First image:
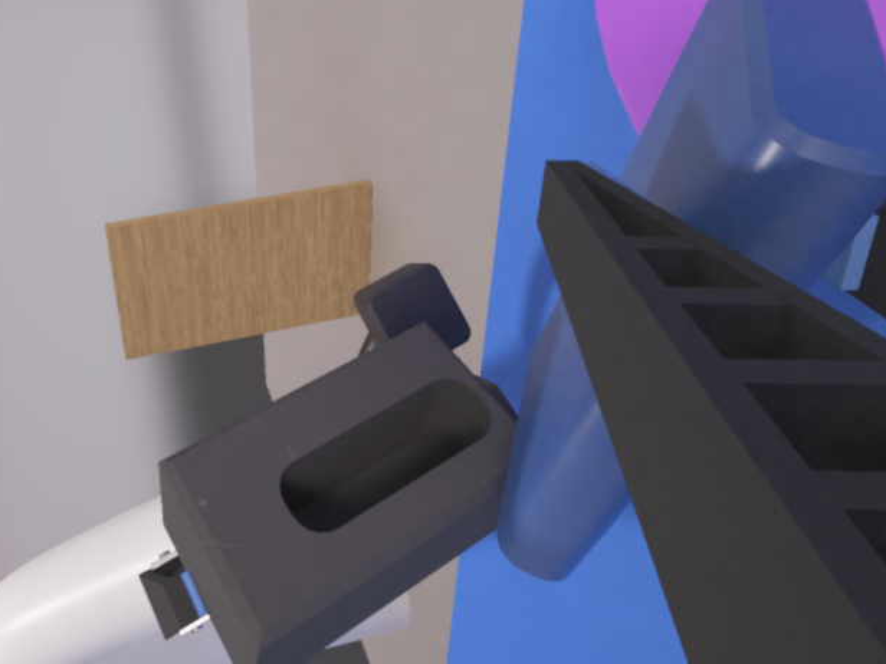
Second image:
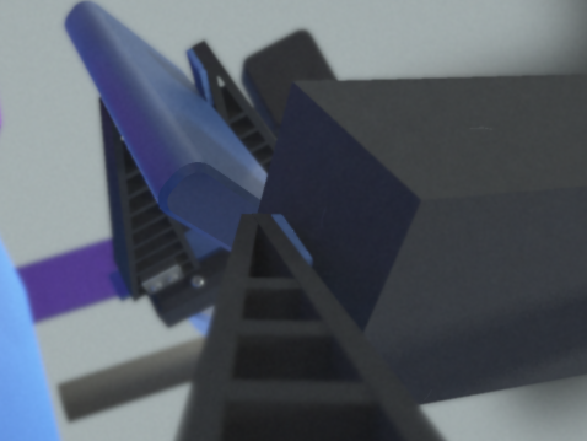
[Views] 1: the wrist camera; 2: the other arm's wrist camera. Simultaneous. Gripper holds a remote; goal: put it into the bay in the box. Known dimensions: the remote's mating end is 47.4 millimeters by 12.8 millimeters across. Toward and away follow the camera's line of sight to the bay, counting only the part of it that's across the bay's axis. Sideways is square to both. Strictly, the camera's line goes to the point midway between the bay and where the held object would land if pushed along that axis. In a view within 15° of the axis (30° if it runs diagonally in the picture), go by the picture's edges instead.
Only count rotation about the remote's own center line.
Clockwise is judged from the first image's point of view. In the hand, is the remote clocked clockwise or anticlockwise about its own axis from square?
Clockwise
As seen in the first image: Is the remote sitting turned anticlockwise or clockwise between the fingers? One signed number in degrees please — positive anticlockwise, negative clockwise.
-25
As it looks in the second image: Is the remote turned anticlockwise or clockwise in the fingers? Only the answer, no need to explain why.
Anticlockwise
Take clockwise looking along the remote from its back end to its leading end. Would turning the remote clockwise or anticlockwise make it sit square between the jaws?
Anticlockwise
